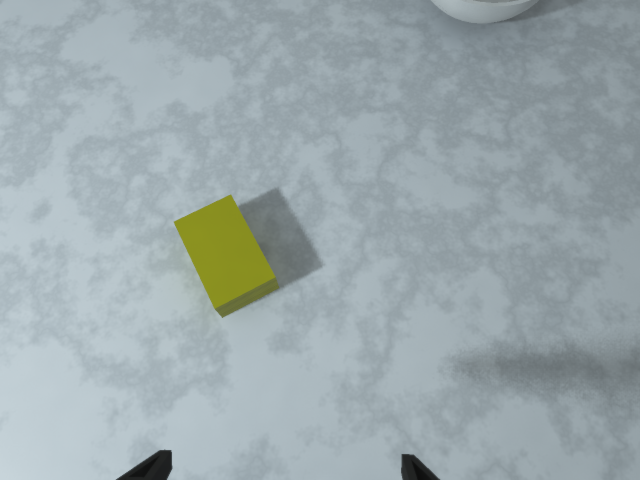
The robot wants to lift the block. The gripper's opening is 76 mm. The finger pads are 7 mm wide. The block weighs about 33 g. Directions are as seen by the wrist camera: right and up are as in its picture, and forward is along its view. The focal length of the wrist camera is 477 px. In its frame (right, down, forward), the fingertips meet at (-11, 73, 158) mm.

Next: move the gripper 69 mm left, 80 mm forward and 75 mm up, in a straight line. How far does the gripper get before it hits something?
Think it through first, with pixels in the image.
Path of the gripper's tip: (285, 461) to (159, 236)
Height above the table: 80 mm to 37 mm
Nothing is in the way.
Answer: All the way
